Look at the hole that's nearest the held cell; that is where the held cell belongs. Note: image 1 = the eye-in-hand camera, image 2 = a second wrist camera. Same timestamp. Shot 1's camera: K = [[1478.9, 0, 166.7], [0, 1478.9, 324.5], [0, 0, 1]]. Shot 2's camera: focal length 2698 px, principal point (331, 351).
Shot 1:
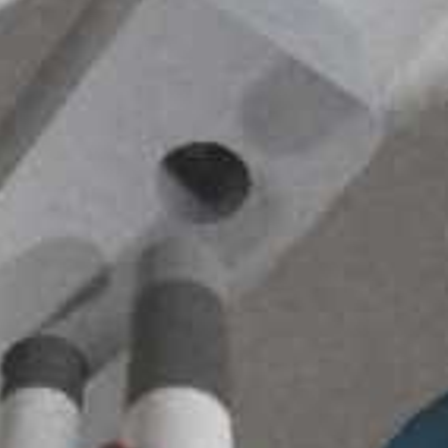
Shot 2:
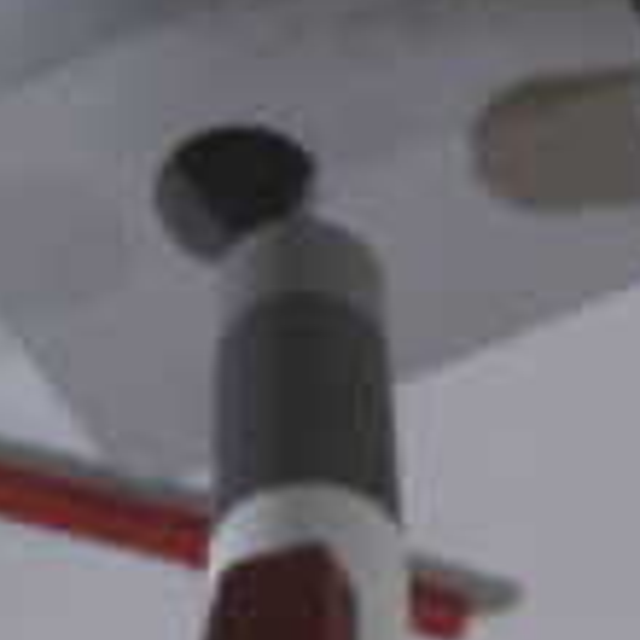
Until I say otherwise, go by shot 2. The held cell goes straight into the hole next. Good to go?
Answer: Not yet. Move the held cell 3.9 mm to the left and 2.2 mm further from the camera. Then guide it straight in.
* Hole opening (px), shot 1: (201, 183)
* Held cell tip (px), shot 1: (179, 274)
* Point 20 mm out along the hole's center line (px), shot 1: (204, 282)
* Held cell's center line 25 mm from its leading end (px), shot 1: (177, 422)
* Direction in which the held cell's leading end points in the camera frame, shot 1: [0.02, -0.61, 0.79]
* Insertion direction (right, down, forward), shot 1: [0.01, -0.60, 0.80]
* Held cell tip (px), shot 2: (300, 286)
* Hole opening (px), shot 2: (240, 198)
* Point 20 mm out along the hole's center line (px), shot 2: (234, 380)
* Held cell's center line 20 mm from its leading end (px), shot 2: (305, 491)
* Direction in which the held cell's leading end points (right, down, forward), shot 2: [-0.02, -0.59, 0.81]
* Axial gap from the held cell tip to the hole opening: 13.2 mm
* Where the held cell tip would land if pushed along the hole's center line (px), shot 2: (300, 170)
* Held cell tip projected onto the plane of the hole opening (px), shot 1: (179, 210)

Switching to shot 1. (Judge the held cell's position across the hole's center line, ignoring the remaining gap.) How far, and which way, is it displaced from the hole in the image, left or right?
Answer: 2.6 mm left

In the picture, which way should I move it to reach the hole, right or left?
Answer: right
